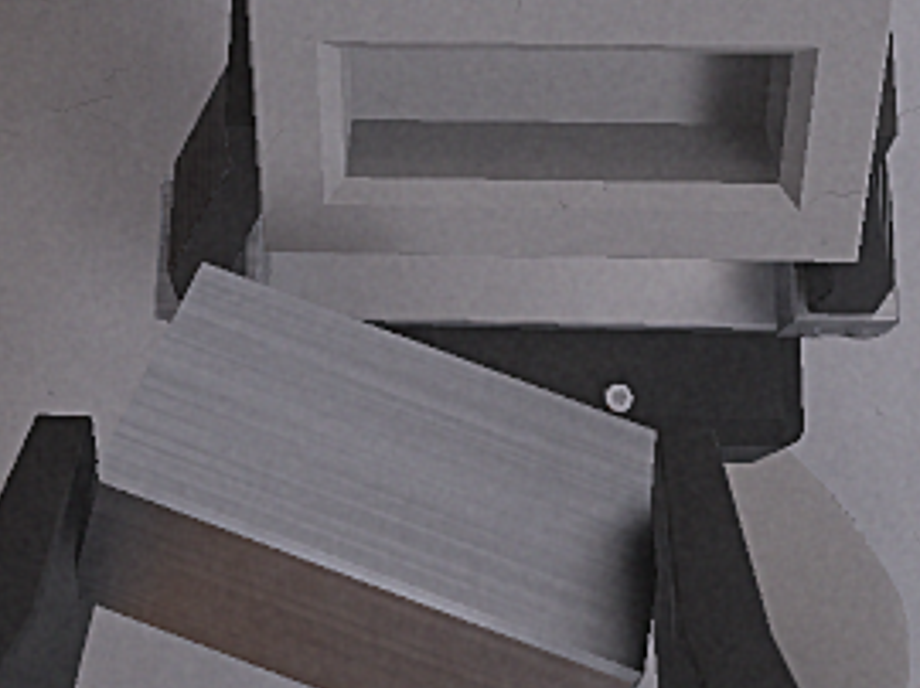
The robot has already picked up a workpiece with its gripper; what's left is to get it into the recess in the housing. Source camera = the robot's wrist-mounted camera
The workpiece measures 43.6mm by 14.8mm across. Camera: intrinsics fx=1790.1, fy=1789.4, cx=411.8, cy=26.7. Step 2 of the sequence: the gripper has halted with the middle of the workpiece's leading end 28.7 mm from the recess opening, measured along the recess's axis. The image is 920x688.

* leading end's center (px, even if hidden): (415, 403)
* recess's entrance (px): (563, 128)
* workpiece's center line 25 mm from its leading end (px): (347, 619)
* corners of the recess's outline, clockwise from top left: (338, 58), (796, 64), (781, 195), (343, 189)
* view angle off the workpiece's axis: 44°
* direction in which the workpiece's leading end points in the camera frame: [0.21, -0.49, 0.84]
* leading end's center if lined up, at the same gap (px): (573, 315)
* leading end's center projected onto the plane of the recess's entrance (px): (427, 210)

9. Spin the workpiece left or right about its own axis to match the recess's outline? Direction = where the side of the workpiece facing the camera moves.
left

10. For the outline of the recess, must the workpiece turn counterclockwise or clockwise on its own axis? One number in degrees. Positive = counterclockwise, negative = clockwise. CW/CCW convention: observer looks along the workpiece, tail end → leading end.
+17

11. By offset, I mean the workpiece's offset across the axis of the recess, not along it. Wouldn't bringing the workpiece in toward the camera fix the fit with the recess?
Yes

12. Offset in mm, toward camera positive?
-10.3 mm

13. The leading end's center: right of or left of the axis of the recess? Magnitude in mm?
left, 13.7 mm

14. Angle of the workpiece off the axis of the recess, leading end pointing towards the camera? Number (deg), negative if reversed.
-1

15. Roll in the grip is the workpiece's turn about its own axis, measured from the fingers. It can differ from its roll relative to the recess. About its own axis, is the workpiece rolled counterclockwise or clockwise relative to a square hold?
clockwise

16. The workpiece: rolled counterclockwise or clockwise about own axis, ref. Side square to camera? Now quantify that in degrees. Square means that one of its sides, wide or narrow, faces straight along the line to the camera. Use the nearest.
clockwise, 3°

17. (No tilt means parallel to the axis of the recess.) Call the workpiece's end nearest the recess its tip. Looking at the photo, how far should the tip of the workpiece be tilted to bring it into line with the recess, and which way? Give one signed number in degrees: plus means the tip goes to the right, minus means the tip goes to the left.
-10°

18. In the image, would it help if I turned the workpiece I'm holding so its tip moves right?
No
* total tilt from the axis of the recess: 10°
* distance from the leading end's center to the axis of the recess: 17.1 mm
